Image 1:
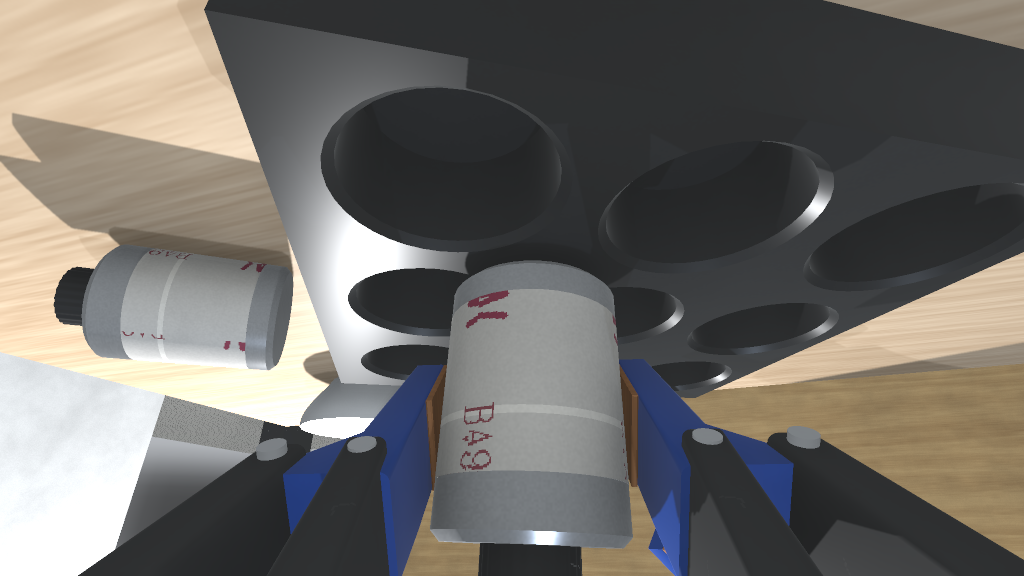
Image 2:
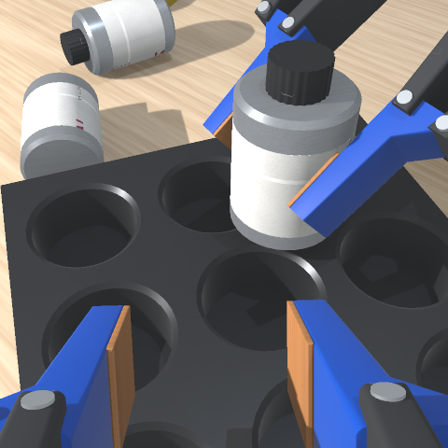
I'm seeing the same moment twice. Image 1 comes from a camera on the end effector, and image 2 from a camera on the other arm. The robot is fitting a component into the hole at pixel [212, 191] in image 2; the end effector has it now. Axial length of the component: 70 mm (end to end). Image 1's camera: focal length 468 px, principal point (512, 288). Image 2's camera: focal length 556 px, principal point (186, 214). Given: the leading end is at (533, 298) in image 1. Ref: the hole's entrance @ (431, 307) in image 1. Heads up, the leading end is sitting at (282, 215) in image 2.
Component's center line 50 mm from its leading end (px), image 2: (294, 109)
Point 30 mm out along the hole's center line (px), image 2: (212, 138)
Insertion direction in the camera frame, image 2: [0.04, 0.68, 0.73]
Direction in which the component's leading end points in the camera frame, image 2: [0.03, 0.72, 0.69]
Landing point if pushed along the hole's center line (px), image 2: (281, 222)
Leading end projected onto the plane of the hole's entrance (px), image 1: (532, 283)

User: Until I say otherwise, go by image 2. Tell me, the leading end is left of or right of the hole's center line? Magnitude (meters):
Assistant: Right, 0.0296 m

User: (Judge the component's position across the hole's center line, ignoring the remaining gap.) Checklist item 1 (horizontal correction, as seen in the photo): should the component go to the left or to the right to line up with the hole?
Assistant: Left

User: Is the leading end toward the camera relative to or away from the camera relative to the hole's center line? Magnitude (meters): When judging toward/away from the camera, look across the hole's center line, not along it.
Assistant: Toward, 0.0159 m

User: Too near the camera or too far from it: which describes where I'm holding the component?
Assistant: Too near the camera.

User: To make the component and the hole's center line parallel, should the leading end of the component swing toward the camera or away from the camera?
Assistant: Away

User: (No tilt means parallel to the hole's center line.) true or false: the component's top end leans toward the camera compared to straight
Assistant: false

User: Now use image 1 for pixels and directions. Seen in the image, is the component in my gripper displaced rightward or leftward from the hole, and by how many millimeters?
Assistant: Rightward, 29.1 mm

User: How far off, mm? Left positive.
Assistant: -29.1 mm

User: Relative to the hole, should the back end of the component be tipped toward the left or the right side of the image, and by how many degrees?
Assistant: Toward the right side, 3 degrees
